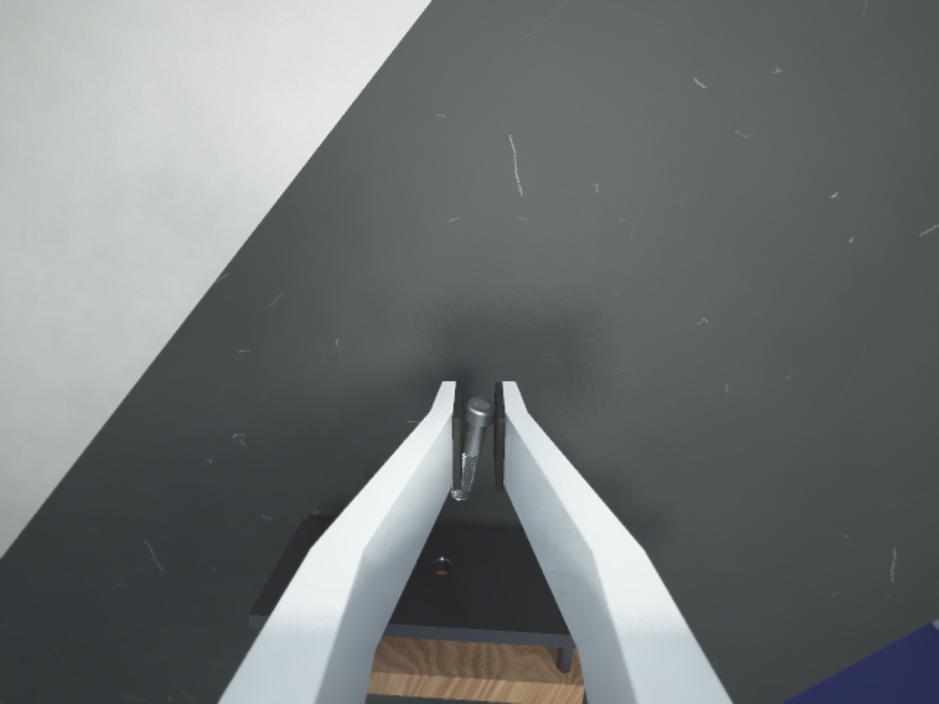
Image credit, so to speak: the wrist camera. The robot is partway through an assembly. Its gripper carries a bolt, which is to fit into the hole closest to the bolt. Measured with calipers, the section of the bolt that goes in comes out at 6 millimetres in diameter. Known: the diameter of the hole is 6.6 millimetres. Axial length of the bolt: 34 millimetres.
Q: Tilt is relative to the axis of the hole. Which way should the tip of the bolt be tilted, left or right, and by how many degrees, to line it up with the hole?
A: Right, 9 degrees

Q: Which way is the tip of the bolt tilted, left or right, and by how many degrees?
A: Left, 9 degrees

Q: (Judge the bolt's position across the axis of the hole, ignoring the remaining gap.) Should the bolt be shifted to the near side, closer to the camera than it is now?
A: No

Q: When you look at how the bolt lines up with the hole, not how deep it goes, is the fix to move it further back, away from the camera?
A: Yes

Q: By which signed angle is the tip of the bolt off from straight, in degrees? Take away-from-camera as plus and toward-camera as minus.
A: +6°

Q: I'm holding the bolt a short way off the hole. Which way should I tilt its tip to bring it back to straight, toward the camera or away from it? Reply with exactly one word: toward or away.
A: toward

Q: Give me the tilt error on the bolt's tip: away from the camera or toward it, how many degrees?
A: Away from the camera, 6°

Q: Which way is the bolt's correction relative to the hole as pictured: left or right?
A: Left

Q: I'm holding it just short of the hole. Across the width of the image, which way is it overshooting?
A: To the right.

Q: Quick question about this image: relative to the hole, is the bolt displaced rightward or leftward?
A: It's displaced rightward.
